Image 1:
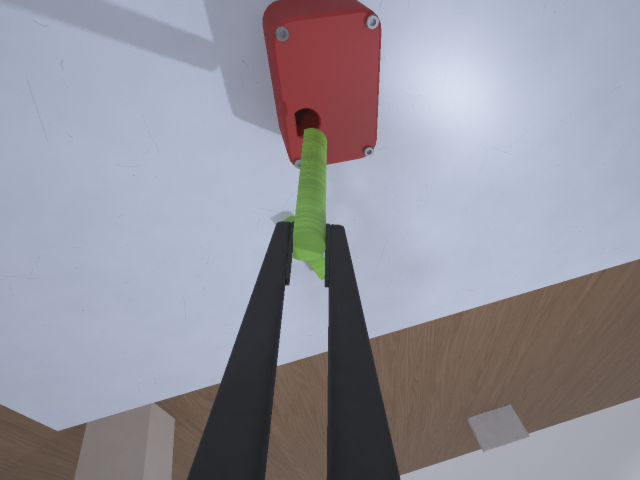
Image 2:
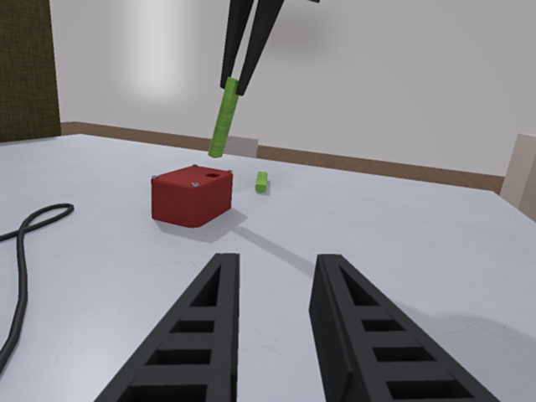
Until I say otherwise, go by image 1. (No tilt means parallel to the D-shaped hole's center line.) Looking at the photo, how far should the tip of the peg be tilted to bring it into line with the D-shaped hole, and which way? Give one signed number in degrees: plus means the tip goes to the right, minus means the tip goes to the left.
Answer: -13°
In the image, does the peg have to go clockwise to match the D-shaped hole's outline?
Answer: No.
